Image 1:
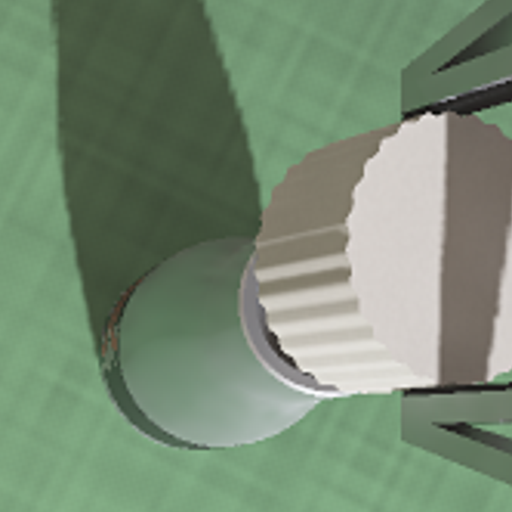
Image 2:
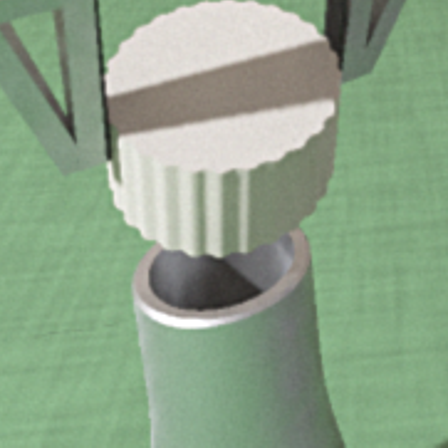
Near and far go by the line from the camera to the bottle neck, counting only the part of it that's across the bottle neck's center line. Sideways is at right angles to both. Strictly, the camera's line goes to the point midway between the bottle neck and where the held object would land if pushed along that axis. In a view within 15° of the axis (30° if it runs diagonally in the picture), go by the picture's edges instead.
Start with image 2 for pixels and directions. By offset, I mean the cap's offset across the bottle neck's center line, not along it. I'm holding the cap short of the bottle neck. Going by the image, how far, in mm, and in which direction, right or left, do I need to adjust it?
1.8 mm, left
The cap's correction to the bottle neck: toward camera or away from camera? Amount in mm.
Toward camera, 2.0 mm.
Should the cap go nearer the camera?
Yes
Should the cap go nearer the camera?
Yes
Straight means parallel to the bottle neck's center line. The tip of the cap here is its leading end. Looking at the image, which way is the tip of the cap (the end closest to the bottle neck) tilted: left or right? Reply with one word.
left
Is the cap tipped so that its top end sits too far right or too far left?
right
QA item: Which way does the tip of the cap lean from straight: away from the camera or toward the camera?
The tip leans 21° away from the camera.
